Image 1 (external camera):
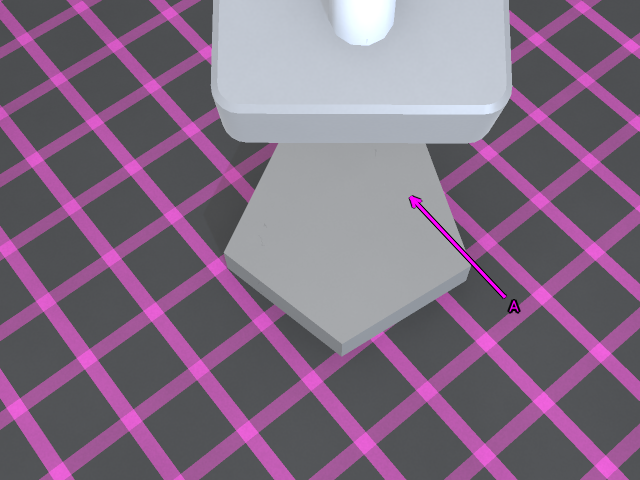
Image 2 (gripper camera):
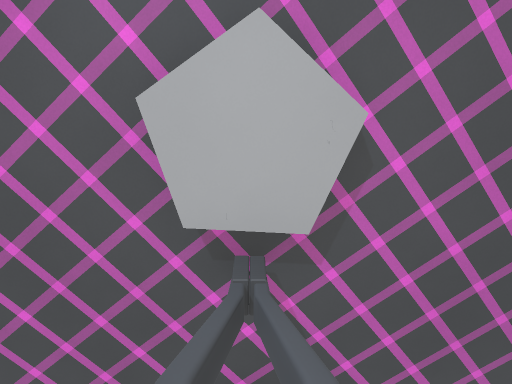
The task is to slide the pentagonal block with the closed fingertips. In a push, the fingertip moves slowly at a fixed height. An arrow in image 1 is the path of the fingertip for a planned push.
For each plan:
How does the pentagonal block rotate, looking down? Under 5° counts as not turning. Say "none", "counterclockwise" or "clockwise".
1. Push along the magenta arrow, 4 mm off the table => counterclockwise
